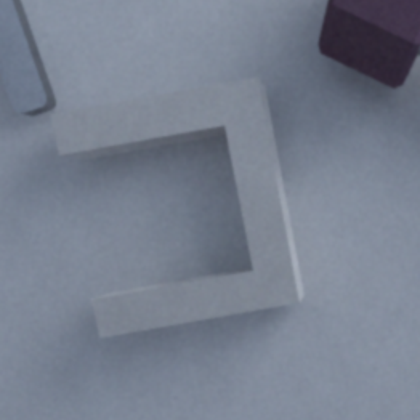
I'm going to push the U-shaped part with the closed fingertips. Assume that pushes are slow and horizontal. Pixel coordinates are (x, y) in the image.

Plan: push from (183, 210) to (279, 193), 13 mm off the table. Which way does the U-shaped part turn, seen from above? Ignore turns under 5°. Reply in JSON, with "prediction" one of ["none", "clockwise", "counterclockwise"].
{"prediction": "none"}
